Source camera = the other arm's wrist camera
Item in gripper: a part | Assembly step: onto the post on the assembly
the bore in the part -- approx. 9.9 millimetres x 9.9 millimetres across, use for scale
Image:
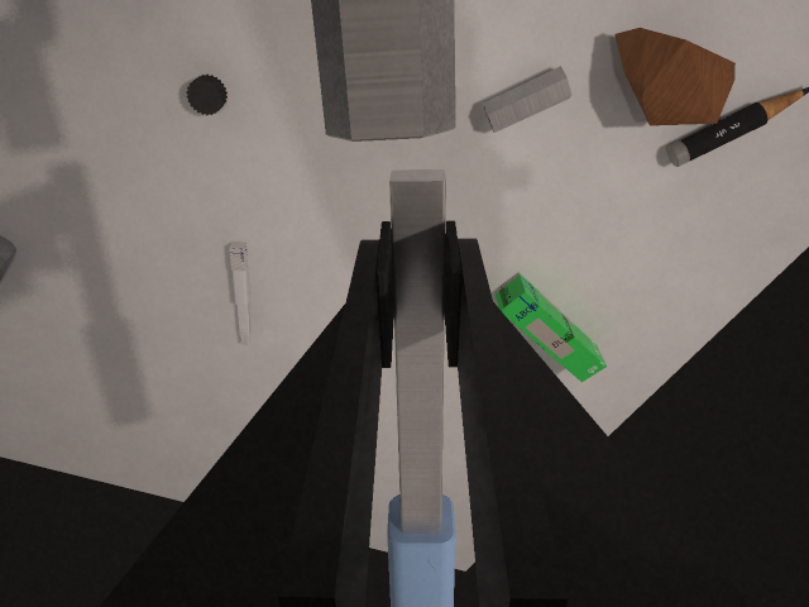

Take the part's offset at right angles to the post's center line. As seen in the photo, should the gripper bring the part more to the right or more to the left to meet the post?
It should bring it more to the right.
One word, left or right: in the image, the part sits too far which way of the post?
left
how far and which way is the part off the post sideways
4 mm left
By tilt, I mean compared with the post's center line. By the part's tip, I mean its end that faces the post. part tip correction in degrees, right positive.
-1.9
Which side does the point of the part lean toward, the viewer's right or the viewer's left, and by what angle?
The viewer's right, 1.9°
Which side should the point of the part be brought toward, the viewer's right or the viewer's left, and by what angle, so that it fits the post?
The viewer's left, 1.9°
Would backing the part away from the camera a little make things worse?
No
